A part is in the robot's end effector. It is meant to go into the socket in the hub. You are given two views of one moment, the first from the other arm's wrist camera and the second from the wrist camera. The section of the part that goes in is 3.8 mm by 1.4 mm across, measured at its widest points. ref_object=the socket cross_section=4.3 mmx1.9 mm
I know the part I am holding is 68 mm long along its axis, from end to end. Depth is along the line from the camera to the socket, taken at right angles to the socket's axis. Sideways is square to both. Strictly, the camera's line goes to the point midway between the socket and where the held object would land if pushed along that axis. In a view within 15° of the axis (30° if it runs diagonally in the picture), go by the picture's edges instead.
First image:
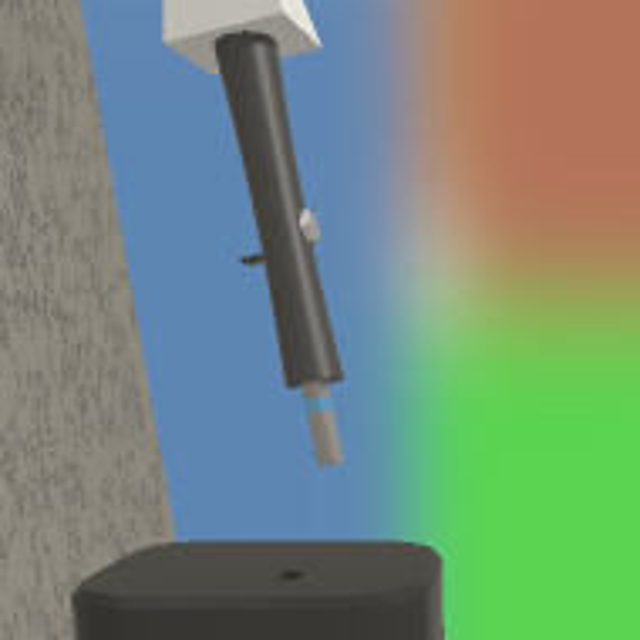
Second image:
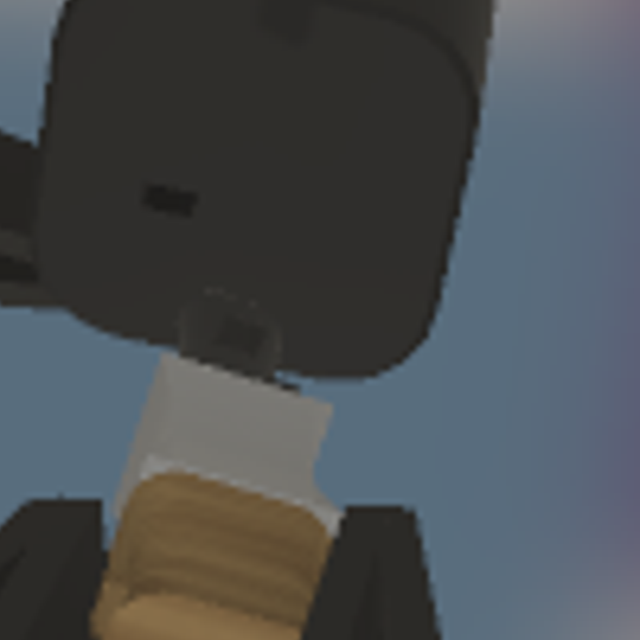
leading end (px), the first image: (331, 464)
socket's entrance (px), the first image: (290, 575)
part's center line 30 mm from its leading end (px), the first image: (255, 91)
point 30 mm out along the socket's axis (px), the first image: (267, 187)
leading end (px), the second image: (231, 305)
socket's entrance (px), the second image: (168, 200)
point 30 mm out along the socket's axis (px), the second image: (92, 380)
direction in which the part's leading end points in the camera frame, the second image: [-0.16, -0.34, 0.93]
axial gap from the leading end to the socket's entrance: 9 mm
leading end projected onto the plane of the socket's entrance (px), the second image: (247, 257)
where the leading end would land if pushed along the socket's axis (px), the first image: (336, 563)

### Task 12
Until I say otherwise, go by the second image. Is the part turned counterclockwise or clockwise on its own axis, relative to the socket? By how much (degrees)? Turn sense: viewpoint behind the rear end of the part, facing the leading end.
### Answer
Unclear from this view: somewhere between 24° clockwise and 4° counterclockwise. A closer look or another angle would help.

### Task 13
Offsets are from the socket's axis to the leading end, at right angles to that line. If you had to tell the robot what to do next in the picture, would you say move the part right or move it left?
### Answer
I'd say move it left.

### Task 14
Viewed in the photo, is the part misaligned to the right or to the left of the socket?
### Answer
Right

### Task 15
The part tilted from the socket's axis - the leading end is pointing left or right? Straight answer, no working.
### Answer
left

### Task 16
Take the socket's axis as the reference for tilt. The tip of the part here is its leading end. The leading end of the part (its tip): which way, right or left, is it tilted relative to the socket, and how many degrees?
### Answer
Left, 3°

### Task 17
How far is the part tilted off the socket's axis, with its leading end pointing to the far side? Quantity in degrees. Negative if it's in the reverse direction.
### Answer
11

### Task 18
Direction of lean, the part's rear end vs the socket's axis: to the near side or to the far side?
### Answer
near side

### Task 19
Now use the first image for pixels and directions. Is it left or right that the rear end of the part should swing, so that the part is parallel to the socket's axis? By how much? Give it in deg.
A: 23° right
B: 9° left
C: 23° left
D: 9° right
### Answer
D

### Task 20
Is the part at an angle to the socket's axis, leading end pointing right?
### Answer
yes

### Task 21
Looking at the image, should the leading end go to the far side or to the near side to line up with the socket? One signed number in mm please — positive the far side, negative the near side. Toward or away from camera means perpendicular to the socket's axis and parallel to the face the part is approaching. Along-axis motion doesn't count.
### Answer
-6

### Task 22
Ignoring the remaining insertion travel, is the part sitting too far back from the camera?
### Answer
Yes.
